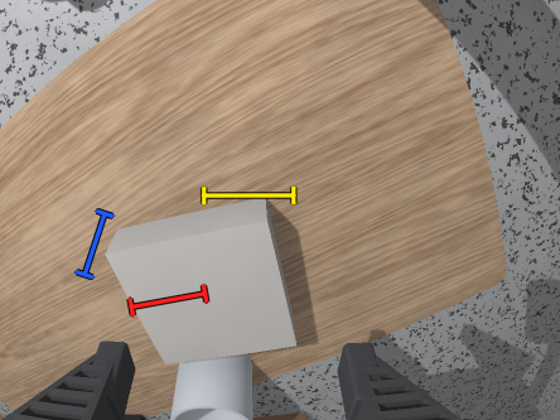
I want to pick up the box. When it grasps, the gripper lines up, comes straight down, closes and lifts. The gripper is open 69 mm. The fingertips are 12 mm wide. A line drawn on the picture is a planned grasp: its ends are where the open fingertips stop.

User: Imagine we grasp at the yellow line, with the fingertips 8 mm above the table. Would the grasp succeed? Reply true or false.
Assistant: false
